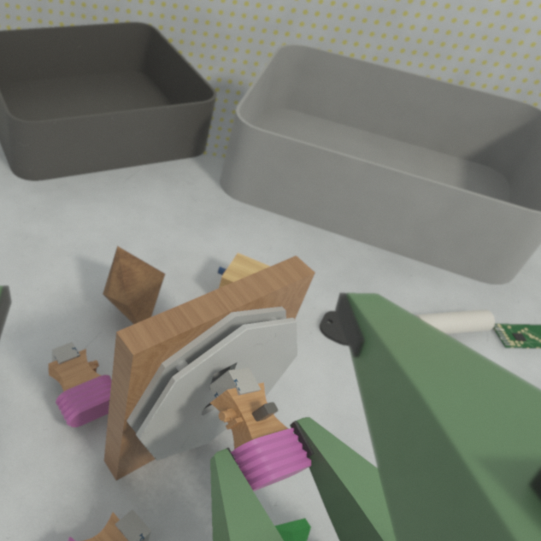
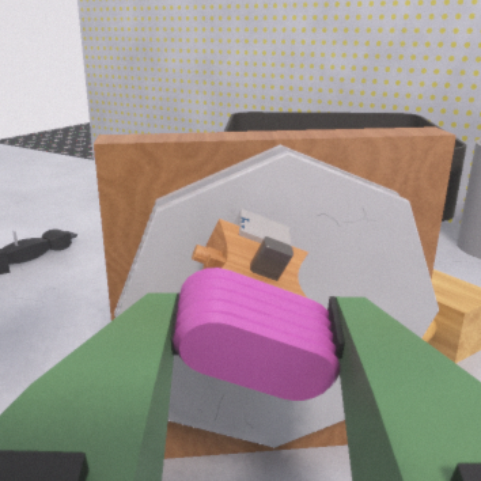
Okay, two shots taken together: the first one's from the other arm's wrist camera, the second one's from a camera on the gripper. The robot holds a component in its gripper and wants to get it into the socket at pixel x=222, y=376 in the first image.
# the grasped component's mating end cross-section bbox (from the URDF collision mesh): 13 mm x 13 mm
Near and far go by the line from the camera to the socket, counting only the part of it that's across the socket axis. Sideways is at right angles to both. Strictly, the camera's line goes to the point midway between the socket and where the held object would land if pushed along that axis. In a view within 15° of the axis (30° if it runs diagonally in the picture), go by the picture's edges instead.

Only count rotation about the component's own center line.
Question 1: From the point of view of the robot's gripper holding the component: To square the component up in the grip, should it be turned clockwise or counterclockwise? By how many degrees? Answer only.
counterclockwise, 23 degrees

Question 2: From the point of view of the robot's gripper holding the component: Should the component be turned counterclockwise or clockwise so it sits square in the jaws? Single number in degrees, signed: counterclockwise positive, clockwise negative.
+23

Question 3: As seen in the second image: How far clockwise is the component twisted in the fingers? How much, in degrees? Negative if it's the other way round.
+23

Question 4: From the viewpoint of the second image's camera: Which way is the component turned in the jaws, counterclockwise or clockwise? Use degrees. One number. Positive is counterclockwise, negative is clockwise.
-23
